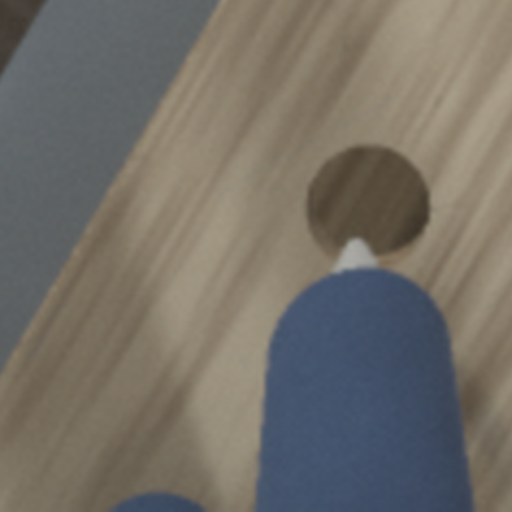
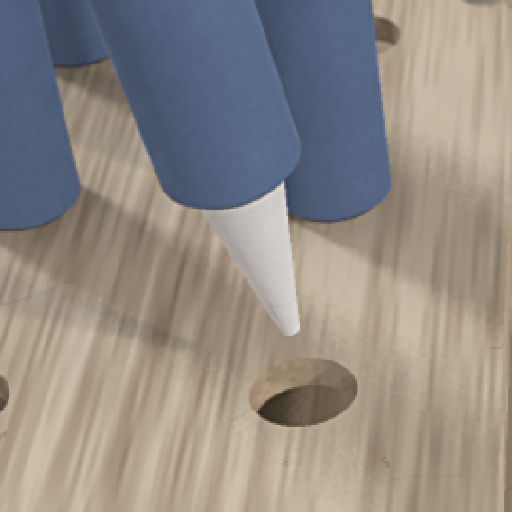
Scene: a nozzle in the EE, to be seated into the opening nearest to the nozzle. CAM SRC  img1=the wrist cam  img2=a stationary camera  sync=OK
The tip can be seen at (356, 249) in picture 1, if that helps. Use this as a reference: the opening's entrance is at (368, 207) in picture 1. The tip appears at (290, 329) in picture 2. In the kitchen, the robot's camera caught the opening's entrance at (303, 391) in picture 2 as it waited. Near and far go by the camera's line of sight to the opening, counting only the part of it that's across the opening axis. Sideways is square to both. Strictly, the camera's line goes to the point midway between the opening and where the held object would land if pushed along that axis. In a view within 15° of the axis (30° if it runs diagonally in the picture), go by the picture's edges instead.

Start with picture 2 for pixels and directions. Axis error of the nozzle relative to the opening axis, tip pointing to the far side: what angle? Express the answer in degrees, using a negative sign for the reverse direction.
2

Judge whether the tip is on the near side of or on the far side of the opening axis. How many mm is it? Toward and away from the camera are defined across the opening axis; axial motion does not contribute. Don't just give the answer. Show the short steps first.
Picture 2: tip at (290, 329), opening at (303, 391)
Picture 1: tip at (356, 249), opening at (368, 207)
Let g be the gap along the axis, d the offset away from picture 2's camera, and s the offset to the right in picture 2
s ≈ -0.3 mm
In picture 2 it looks 6.3 mm out along the axis: 0.79 g + 0.62 d = 6.3
In picture 1 it looks 3.4 mm out along the axis: 0.36 g + 0.93 d + 0.03 s = 3.4
Solving: g = 7.3 mm, d = 0.8 mm
Answer: far side, 0.8 mm

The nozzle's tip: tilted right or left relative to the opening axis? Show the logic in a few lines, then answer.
Tip at (290, 329)
30 mm back along its center line: (200, 79)
If it were straight, that would be at (248, 62)
The difference has a component of 50.7 px left
At about 11.23 px/mm, that's 50.7 / 11.23 = 4.5 mm
Its rear end leans asin(4.5 / 30) = 9° that way, so its tip points right
Answer: right
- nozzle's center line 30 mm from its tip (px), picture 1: (361, 420)
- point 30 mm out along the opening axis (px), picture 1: (311, 357)
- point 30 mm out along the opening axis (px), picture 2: (263, 137)
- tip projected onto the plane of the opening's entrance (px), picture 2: (299, 387)
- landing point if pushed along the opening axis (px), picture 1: (368, 218)

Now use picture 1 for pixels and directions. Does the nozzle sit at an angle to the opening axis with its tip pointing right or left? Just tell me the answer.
left
